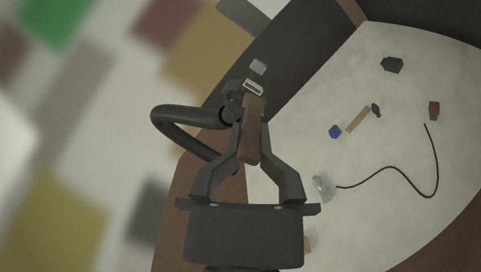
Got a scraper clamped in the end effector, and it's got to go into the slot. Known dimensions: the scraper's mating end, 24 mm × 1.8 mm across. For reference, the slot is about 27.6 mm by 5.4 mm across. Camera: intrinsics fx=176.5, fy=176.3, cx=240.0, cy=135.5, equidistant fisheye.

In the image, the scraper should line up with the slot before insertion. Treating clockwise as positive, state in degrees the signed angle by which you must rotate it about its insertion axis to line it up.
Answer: +7°
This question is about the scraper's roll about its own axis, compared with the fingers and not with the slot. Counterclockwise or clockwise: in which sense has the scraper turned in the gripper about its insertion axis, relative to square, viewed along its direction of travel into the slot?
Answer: Clockwise
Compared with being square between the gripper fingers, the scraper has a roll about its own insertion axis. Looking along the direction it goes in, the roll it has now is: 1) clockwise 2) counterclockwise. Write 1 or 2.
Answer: 1
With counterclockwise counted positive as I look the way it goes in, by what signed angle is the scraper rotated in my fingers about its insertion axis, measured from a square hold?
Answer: -25°
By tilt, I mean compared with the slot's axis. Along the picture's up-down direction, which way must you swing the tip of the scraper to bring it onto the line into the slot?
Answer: Downward
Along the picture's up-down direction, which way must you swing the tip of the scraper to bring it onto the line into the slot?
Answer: Downward
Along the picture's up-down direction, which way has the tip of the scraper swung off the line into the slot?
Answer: Upward
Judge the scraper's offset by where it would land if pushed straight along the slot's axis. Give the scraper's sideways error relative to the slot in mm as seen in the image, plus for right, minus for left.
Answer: +2.5 mm
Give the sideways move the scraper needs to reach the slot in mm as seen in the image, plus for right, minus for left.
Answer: -2.5 mm
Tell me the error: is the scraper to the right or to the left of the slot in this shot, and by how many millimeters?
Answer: To the right, 2.5 millimeters
